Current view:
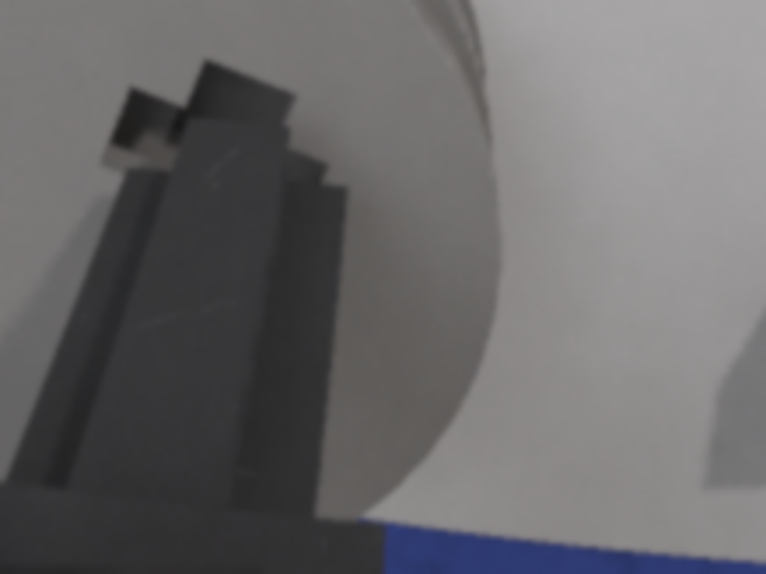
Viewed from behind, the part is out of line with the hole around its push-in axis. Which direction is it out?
Counterclockwise
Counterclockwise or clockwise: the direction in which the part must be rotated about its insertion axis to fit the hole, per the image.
clockwise
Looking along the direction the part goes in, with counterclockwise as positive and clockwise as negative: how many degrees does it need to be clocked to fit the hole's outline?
-19°
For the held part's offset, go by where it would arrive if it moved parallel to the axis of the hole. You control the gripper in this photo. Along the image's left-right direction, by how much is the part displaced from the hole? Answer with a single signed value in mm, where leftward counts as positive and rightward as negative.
-4.4 mm
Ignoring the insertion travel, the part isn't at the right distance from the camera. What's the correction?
Bring it closer to the camera.
